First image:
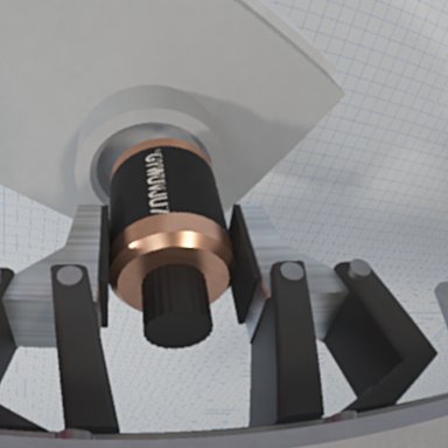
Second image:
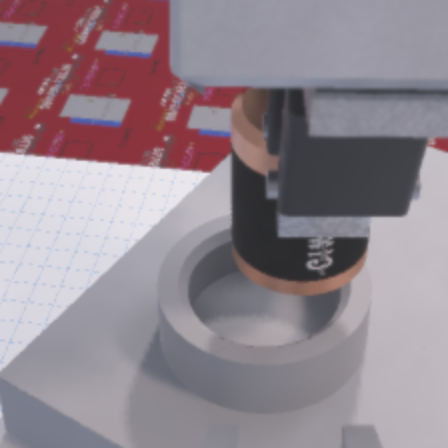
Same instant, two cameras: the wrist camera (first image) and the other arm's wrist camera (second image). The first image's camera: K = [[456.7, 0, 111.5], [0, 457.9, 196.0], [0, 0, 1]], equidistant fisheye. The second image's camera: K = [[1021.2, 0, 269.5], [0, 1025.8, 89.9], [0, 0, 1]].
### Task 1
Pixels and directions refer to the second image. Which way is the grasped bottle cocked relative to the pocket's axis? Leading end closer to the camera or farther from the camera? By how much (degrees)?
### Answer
0 degrees

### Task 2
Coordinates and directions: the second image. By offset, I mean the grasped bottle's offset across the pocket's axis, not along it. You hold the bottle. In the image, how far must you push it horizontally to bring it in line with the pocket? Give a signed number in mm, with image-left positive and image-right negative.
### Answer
+7.1 mm

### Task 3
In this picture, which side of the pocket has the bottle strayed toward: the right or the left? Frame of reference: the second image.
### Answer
It has strayed toward the right.

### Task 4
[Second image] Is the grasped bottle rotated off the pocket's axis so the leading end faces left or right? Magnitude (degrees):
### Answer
0 degrees

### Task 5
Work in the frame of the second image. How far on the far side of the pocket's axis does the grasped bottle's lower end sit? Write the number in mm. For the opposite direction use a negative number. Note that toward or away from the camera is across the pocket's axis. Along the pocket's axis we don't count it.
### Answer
-1.4

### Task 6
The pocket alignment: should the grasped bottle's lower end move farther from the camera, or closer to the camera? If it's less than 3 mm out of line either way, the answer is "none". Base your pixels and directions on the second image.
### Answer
none
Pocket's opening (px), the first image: [151, 175]
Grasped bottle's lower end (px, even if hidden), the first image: [161, 176]
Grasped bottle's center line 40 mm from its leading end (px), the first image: [174, 293]
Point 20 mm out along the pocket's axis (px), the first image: [155, 221]
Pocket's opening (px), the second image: [264, 281]
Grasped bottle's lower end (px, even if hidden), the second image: [299, 253]
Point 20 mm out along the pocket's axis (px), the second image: [266, 209]
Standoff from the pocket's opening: 9.7 mm
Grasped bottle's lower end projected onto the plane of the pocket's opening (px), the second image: [297, 287]
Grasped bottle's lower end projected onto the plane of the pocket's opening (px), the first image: [158, 156]

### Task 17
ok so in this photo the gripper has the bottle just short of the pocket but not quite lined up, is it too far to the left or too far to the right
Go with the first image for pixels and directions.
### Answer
too far to the right

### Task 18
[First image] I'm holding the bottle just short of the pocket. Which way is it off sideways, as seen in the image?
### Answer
Right.
